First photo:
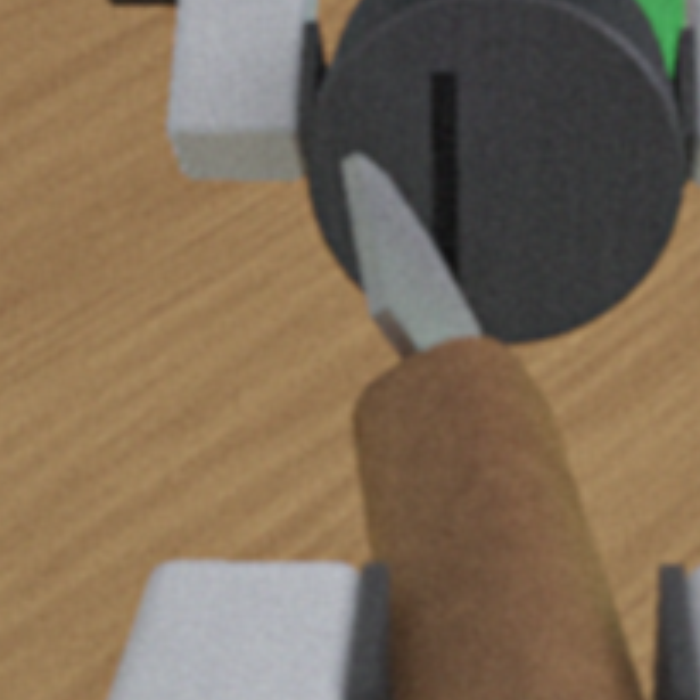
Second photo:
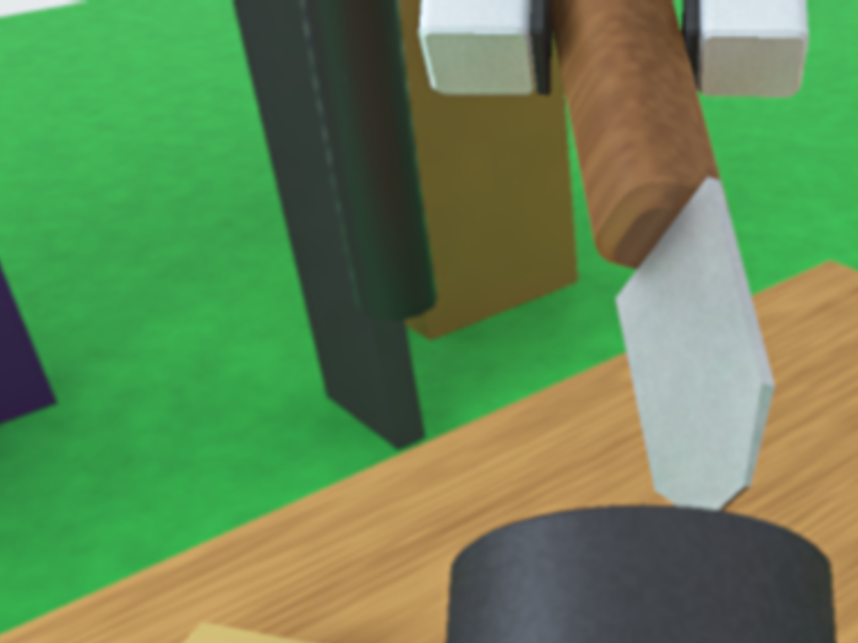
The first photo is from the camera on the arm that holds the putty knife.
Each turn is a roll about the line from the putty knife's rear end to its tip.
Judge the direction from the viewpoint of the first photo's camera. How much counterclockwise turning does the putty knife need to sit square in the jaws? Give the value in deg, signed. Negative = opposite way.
-29
